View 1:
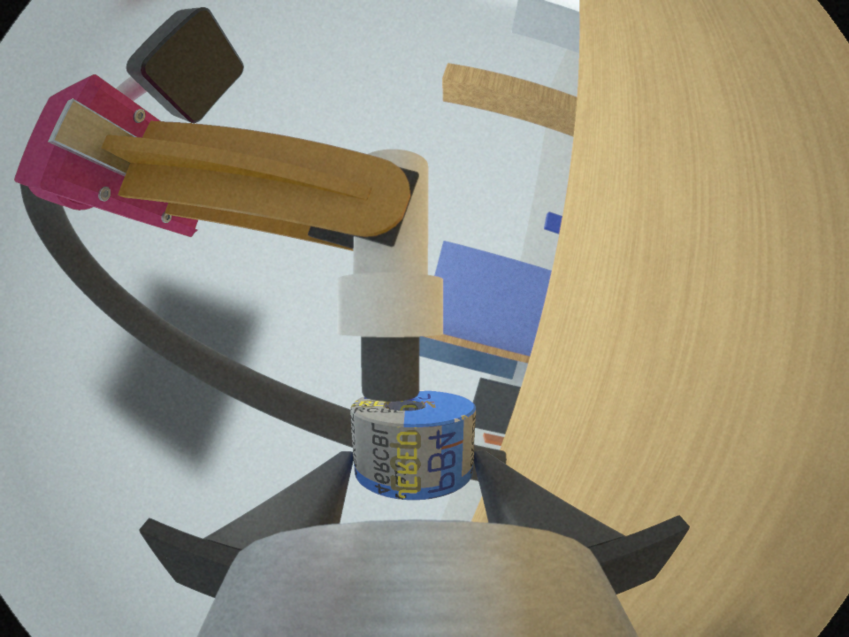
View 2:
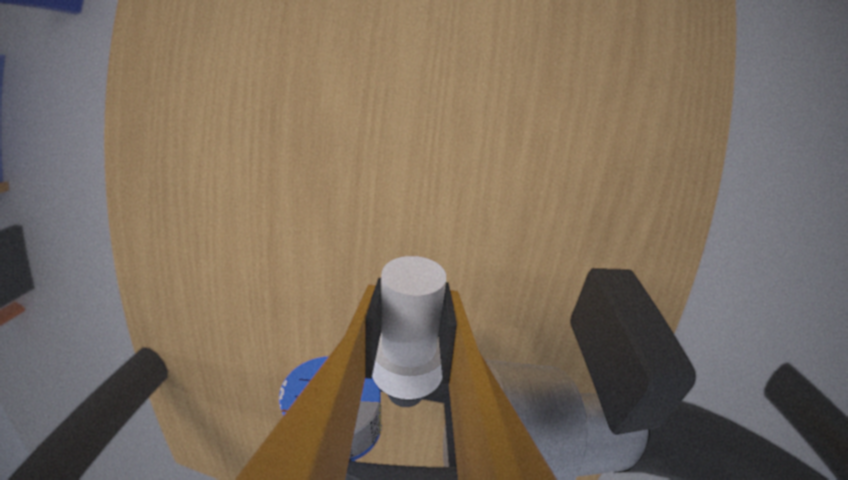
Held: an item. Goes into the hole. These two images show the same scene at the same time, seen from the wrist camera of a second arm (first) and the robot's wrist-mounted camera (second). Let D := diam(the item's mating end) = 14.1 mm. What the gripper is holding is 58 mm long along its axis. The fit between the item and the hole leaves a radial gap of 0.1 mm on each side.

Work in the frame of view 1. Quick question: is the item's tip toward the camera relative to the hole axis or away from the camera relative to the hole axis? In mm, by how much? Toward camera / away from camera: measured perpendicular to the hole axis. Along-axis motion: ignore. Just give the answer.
Toward, 30.5 mm
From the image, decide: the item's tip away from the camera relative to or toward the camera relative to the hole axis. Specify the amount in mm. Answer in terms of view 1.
Toward, 30.5 mm
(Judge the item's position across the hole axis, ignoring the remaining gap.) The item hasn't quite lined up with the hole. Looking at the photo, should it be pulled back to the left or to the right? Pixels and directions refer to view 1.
It should be pulled back to the right.
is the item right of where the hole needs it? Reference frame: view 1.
no
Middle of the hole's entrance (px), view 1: (405, 404)
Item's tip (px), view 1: (390, 394)
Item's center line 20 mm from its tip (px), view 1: (390, 311)
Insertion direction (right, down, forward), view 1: [0.00, 1.00, 0.01]
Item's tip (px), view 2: (405, 393)
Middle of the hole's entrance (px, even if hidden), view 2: (330, 399)
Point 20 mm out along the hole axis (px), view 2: (324, 369)
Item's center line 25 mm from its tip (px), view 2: (408, 351)
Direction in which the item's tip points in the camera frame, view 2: [-0.07, 0.85, 0.52]
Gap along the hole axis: 11.5 mm
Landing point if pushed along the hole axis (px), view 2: (404, 408)
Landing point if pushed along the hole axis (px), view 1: (391, 437)
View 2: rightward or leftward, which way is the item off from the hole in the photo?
rightward
